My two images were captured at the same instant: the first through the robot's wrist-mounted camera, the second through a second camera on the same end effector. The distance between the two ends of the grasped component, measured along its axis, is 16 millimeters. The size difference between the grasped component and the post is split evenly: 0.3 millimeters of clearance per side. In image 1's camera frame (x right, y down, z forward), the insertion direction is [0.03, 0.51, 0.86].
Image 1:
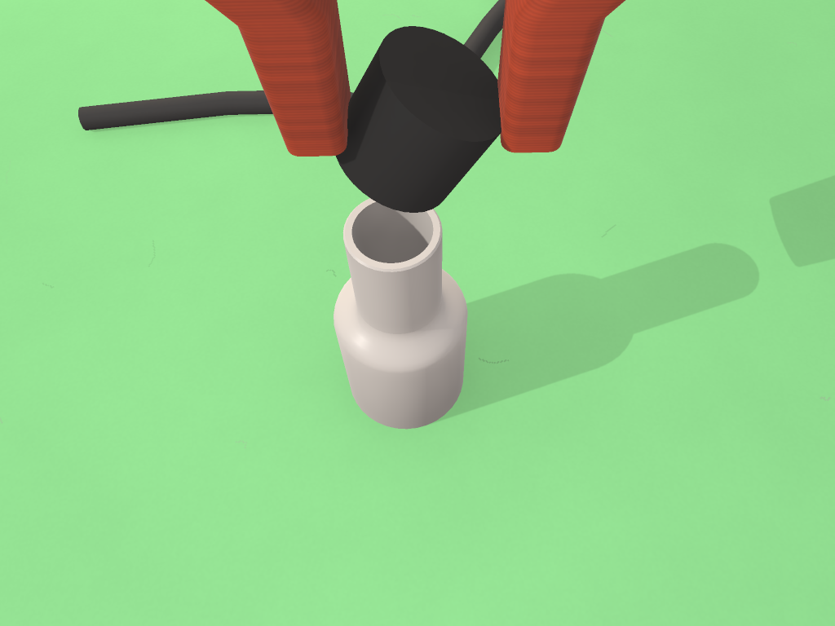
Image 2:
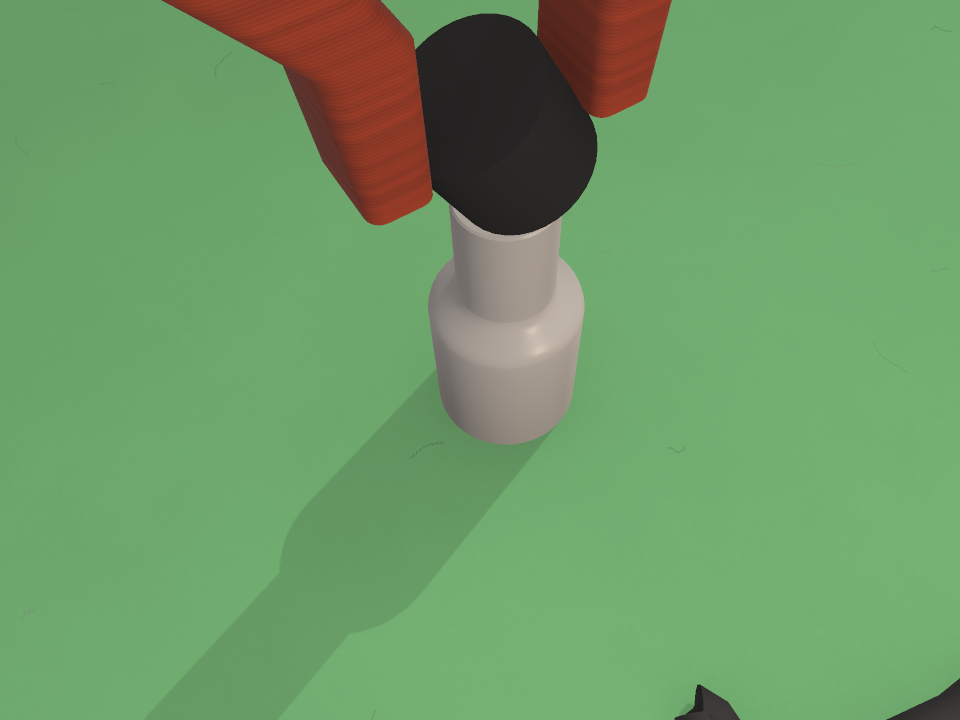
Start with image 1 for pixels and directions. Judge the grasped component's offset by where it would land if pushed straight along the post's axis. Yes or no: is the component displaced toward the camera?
No

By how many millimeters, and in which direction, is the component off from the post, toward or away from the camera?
4.7 mm away from the camera

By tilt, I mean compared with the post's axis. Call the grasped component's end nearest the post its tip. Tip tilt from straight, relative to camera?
3° away from the camera.

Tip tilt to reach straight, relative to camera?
3° toward the camera.

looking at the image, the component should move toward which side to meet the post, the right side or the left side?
the left side

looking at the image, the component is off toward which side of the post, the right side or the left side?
the right side

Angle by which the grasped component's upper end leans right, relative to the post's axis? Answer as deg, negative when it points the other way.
29

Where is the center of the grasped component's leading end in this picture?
[393, 159]

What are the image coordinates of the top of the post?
[392, 229]

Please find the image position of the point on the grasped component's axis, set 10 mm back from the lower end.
[424, 113]

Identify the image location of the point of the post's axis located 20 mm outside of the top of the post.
[383, 136]

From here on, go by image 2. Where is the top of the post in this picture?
[505, 194]

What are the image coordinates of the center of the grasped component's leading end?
[523, 162]

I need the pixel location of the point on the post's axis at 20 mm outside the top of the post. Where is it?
[505, 75]

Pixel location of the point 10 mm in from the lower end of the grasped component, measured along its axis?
[488, 123]

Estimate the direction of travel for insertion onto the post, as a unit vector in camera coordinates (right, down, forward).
[0.03, 0.51, 0.86]

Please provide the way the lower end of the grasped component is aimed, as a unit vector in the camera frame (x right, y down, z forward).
[0.44, 0.23, 0.87]

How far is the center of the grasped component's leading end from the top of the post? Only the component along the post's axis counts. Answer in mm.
10.6 mm

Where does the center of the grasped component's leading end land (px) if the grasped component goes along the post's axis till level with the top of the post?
[521, 219]

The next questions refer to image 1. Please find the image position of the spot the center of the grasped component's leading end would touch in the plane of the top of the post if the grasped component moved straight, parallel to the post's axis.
[396, 206]

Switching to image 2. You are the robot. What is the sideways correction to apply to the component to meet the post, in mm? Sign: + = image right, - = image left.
-2.2 mm

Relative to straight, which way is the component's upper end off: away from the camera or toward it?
Its upper end is off toward the camera.

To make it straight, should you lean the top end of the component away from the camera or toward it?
away
